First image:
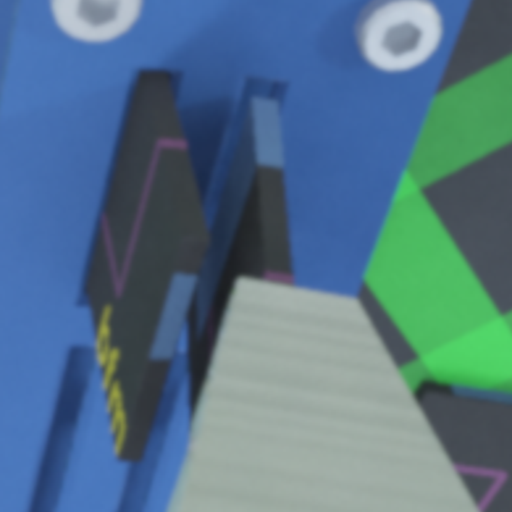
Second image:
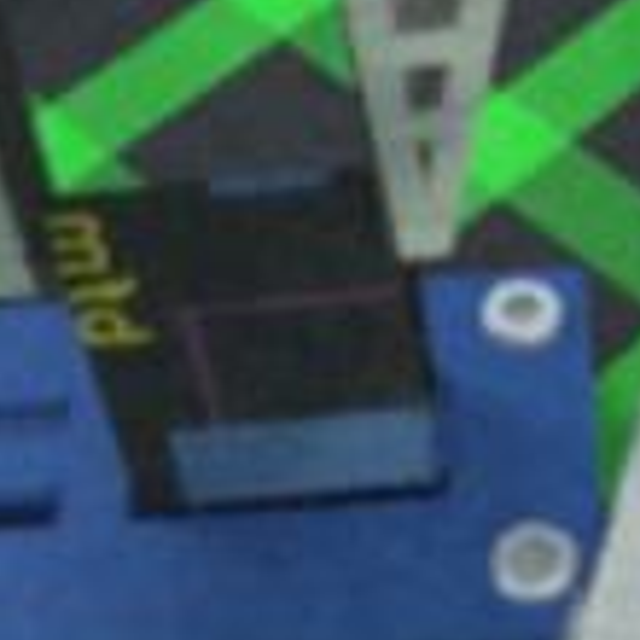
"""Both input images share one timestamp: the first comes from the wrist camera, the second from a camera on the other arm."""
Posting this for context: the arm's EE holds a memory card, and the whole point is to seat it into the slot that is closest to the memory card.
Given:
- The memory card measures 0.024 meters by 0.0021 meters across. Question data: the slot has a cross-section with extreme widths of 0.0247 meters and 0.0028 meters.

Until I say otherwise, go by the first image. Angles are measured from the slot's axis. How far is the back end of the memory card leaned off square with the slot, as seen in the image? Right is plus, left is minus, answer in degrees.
-8.0°

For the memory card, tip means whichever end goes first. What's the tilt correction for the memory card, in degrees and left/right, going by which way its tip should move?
8.0° left

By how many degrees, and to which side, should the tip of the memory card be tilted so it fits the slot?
8.0° to the left
